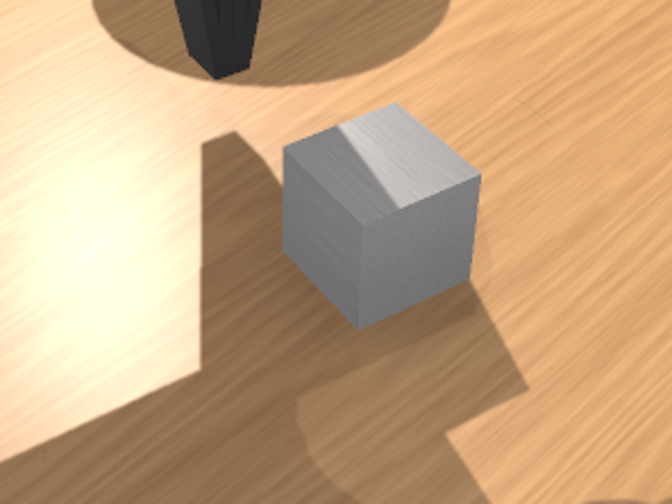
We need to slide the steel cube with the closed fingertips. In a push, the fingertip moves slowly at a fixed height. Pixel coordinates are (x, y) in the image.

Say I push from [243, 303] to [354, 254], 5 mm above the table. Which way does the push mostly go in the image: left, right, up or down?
right

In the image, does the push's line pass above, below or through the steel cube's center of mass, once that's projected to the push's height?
Through it

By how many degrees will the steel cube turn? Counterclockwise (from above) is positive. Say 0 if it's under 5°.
0
